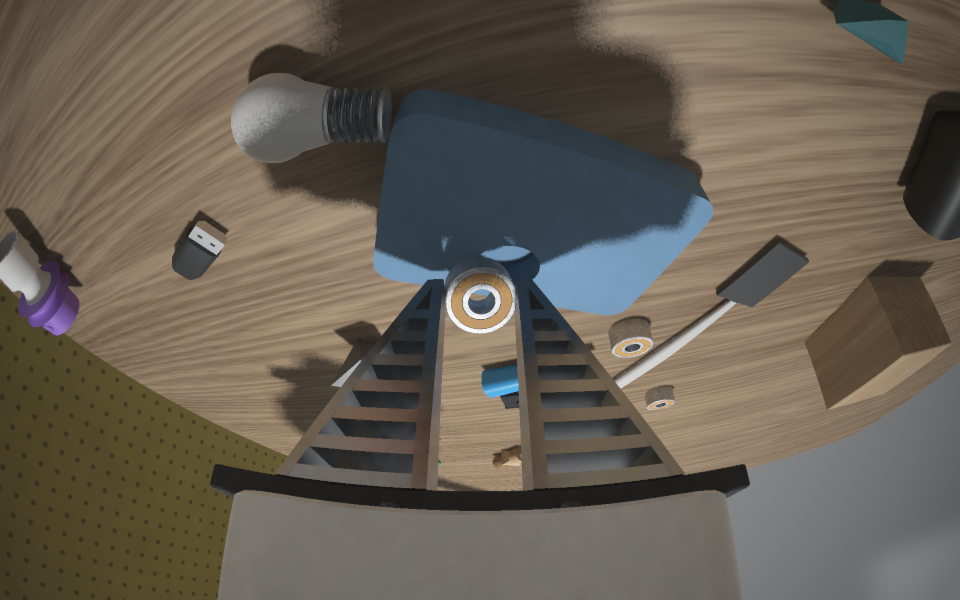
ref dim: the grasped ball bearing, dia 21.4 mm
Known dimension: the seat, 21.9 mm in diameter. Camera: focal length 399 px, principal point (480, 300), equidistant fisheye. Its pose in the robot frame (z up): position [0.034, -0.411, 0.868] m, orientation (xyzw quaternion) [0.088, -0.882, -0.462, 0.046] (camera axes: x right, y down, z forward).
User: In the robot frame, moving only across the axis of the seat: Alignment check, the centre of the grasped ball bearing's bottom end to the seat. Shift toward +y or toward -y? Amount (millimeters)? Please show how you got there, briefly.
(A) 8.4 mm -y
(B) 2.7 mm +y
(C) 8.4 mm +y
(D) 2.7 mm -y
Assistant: Move to the right ≈ 9.3 mm, along [-0.97, -0.24, 0.00]
Move away from the viewer ≈ -0.5 mm, along [-0.24, 0.97, 0.00]
y: 9.3 × -0.24 + -0.5 × 0.97 = -2.7 mm
Final answer: D
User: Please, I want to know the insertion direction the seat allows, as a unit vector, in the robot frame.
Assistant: [0.00, 0.00, -1.00]
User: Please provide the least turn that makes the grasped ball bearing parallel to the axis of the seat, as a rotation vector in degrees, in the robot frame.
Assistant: [-32, 1, 0]
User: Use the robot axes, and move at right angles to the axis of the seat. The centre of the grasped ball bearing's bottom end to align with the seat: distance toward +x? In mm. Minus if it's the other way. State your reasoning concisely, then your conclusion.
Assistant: Move to the right ≈ 9.3 mm, along [-0.97, -0.24, 0.00]
Move away from the viewer ≈ -0.5 mm, along [-0.24, 0.97, 0.00]
x: 9.3 × -0.97 + -0.5 × -0.24 = -8.9 mm
Final answer: -8.9
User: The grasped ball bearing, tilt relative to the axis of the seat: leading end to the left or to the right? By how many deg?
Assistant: left, 8 degrees
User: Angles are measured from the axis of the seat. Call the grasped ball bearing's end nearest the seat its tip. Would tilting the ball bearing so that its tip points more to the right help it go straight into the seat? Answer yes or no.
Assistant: yes
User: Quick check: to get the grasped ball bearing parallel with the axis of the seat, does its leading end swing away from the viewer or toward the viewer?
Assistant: toward
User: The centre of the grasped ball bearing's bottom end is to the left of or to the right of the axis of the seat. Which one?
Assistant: left
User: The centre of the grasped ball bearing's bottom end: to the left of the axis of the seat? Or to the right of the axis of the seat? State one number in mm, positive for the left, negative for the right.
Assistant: 9.3
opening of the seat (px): (506, 268)
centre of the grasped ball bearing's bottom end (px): (477, 288)
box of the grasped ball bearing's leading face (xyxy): [444, 256, 511, 318]
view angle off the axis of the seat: 51 degrees
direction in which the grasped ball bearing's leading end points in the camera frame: [-0.11, -0.41, 0.91]
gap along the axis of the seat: 7.5 mm
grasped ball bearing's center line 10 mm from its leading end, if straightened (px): (477, 315)
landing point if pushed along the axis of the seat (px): (478, 270)
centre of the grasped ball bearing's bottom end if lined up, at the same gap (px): (507, 287)
